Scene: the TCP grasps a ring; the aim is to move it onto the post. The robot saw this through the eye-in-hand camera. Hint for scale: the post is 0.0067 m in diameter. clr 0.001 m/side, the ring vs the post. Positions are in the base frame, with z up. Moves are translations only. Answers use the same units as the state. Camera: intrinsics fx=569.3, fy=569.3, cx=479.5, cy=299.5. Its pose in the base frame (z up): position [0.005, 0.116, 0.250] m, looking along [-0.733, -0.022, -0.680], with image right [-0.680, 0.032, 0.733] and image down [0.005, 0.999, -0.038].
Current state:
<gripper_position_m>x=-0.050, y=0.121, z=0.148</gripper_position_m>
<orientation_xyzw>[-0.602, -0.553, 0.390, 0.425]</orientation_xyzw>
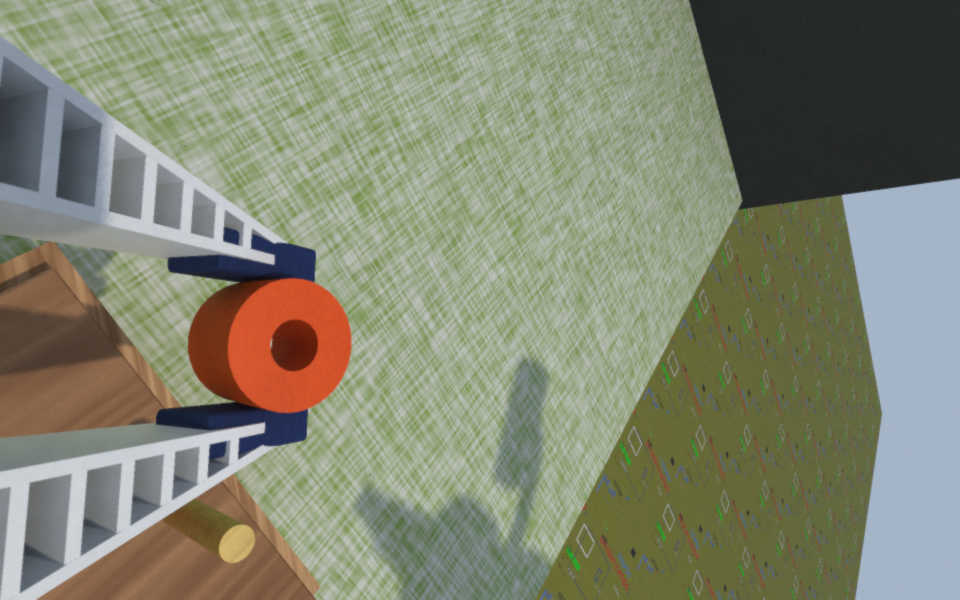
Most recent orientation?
[-0.602, -0.553, 0.390, 0.425]
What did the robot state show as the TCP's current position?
x=-0.050, y=0.121, z=0.148
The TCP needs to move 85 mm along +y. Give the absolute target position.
x=-0.050, y=0.206, z=0.148
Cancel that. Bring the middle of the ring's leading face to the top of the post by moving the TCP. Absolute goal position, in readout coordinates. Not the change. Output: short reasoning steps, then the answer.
Now at x=-0.050, y=0.121, z=0.148
Move by x=0.002, y=0.037, z=-0.003
x: -0.050 + 0.002 = -0.048
y: 0.121 + 0.037 = 0.158
z: 0.148 - 0.003 = 0.145
Answer: x=-0.048, y=0.158, z=0.145
